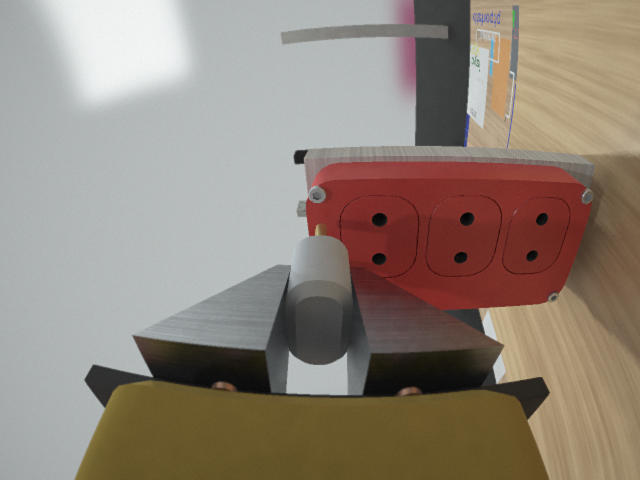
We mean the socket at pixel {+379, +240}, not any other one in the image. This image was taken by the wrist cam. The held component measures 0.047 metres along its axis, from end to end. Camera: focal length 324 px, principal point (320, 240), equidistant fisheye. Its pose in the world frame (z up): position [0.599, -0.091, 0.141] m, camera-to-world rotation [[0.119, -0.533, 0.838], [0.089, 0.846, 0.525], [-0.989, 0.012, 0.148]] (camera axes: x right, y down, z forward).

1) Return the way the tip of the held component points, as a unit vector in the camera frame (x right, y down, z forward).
[0.02, -0.50, 0.87]
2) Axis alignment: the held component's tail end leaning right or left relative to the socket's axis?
Right
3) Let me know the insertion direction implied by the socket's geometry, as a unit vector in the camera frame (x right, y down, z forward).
[0.12, -0.53, 0.84]
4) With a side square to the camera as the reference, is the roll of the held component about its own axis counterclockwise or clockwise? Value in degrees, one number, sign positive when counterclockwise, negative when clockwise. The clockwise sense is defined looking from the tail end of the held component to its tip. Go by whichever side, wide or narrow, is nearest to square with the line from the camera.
0
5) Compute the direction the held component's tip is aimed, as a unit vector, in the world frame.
[0.99, 0.04, 0.11]
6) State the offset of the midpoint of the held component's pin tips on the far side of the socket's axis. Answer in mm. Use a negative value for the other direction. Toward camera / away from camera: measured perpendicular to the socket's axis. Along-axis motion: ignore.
2.5
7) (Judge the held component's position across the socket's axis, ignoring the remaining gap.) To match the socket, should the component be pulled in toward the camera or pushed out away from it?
Pulled in
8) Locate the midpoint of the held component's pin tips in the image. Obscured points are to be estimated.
(320, 248)
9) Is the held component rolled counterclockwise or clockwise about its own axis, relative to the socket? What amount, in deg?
Clockwise, 6°
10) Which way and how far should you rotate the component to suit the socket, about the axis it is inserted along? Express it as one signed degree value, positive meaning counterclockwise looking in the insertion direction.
+6°
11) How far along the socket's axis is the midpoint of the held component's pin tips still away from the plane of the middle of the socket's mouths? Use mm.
5.6 mm
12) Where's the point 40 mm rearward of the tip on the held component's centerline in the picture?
(319, 317)
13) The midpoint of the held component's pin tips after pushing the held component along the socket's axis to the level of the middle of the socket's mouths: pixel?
(322, 241)
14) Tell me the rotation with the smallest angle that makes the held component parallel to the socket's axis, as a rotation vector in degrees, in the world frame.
[0, 6, -2]
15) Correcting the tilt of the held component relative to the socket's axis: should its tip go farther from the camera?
No
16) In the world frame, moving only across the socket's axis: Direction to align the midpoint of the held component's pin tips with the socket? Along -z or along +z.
-z
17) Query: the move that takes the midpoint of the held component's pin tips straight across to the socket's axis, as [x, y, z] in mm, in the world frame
[0.0, -0.2, -23.7]
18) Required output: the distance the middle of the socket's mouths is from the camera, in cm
13.4 cm
